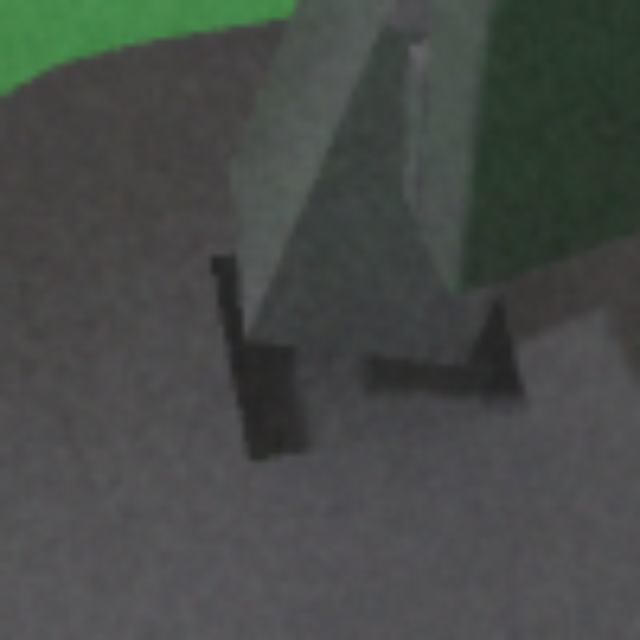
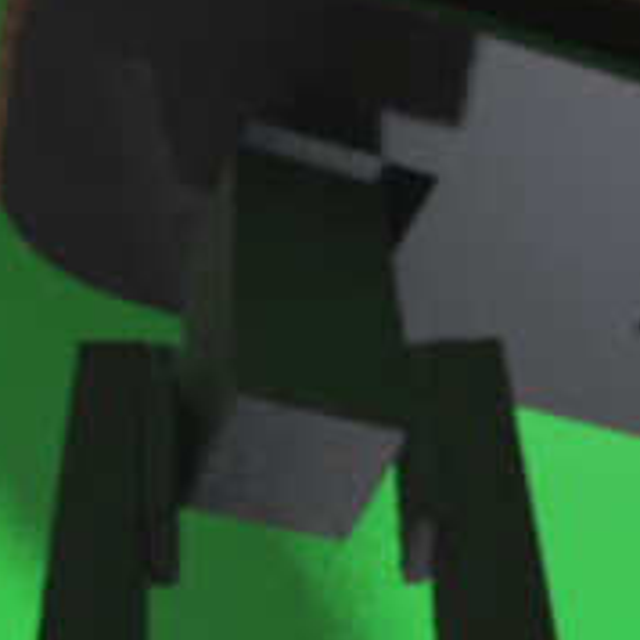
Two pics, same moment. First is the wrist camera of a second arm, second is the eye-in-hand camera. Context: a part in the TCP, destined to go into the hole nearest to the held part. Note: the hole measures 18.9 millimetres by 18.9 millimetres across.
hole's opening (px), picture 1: [367, 333]
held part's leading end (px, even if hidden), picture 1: [342, 272]
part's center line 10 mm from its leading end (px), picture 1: [384, 178]
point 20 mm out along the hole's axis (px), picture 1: [340, 125]
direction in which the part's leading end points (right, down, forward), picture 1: [-0.34, 0.61, 0.71]
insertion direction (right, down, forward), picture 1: [0.02, 0.67, 0.74]
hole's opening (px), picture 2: [319, 203]
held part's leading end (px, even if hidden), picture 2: [281, 224]
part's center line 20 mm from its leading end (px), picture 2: [288, 363]
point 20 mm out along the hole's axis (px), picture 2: [286, 380]
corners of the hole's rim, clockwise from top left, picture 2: [248, 120], [441, 176], [381, 275], [207, 227]
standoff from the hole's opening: 3 mm
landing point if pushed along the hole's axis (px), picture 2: [286, 199]
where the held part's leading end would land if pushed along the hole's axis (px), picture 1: [346, 302]

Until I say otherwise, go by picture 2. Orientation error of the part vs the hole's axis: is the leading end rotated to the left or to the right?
left

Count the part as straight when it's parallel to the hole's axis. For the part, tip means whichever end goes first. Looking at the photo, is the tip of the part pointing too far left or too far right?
It's pointing too far left.

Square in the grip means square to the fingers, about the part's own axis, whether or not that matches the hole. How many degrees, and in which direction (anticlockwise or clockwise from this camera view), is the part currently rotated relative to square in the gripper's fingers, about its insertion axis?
18.7°, clockwise

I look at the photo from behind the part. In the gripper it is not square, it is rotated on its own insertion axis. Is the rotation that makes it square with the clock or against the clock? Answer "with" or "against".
against

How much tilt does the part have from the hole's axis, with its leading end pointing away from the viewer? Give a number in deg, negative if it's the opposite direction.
19.7

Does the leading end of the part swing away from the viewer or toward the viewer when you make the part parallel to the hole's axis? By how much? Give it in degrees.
19.7 deg toward

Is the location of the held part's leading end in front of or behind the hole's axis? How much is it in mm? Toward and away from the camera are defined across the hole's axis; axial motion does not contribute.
0 mm

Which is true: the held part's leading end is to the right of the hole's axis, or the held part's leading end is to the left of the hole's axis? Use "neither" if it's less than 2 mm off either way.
left

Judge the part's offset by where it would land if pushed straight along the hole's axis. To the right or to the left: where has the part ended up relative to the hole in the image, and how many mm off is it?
To the left, 3 mm

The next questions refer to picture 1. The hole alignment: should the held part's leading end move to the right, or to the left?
right

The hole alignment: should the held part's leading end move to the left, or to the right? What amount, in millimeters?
1 mm right
